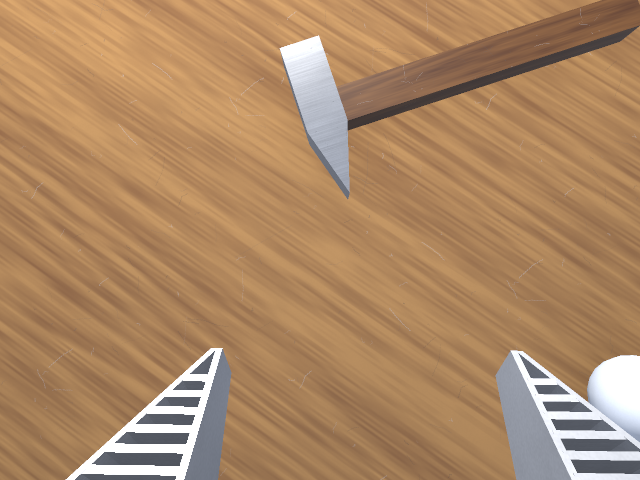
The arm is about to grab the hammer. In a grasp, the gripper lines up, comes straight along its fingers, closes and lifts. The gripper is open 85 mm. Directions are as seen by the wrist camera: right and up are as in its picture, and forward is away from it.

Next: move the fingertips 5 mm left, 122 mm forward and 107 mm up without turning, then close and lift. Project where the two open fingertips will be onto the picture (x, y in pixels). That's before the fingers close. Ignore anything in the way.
[264, 125] and [405, 124]

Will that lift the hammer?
Yes.

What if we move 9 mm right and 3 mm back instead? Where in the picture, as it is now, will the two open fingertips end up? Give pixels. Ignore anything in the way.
[253, 364] and [537, 367]

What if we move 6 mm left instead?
[209, 360] and [484, 363]
